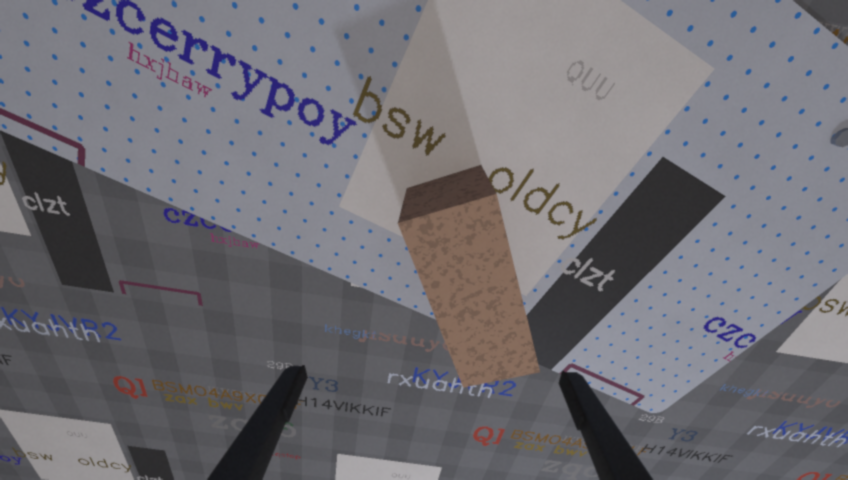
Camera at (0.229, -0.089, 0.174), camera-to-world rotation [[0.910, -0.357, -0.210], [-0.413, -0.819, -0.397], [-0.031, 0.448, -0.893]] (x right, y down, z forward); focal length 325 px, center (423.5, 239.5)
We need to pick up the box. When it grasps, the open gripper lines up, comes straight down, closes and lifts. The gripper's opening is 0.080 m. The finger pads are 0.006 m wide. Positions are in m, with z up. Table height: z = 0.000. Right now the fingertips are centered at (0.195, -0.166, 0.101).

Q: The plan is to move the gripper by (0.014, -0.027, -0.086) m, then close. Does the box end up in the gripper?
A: Yes
